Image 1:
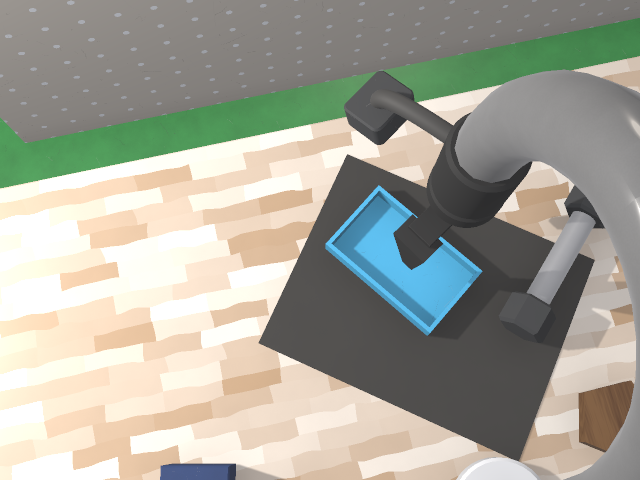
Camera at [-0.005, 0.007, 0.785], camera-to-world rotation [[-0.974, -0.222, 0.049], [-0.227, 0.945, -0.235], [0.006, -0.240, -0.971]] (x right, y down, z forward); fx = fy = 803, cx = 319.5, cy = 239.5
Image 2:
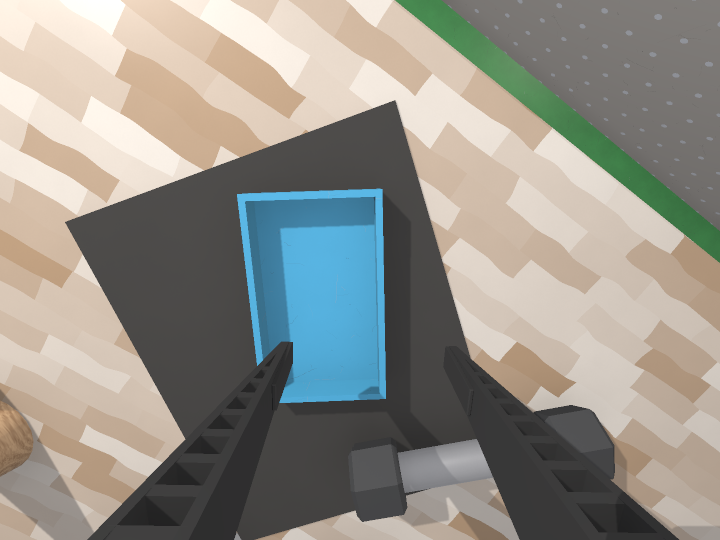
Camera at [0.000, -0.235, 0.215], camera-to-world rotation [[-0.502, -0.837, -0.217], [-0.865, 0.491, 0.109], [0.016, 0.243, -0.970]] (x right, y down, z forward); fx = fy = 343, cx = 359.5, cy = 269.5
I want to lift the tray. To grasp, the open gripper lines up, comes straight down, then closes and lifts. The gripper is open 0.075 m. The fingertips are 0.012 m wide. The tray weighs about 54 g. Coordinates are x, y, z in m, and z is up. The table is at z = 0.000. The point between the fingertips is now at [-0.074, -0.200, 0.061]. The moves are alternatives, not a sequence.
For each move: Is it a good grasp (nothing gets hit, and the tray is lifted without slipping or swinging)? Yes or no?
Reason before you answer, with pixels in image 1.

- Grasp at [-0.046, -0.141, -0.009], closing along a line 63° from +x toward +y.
Open fingertips: [365, 329] and [412, 272]
Their height above the table: -0.009 m
Way in: a finger hits the tray at [418, 273].
Answer: No

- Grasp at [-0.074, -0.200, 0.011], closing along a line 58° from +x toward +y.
Open fingertips: [405, 272] and [457, 220]
Their height above the table: 0.011 m
Way in: clear.
The fingers overlap it by 0.010 m from their tips.
Width at the pads: 0.003 m
Once gripped, the pads press on it head-on.
Weight: about 54 g
Center of mass: [402, 260], 0.040 m horizontally from the middle of where it's gripped
The pads can hold that.
Answer: Yes

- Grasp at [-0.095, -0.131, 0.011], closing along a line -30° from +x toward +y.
Open fingertips: [409, 291] and [467, 344]
Their height above the table: 0.011 m
Way in: clear.
The fingers overlap it by 0.009 m from their tips.
Width at the pads: 0.003 m
Once gripped, the pads press on it head-on.
Weight: about 54 g
Center of mass: [402, 260], 0.068 m horizontally from the middle of where it's gripped
The pads can hold that.
Answer: Yes

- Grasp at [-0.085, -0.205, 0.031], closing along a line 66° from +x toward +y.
Open fingertips: [424, 269] and [467, 209]
Their height above the table: 0.031 m
Way in: clear.
Between the pads: nothing. They close 0.011 m short of it.
Answer: No

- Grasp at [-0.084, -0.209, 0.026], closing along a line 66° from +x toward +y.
Open fingertips: [423, 266] and [466, 206]
Their height above the table: 0.026 m
Way in: clear.
Between the pads: nothing. They close 0.005 m short of it.
Answer: No
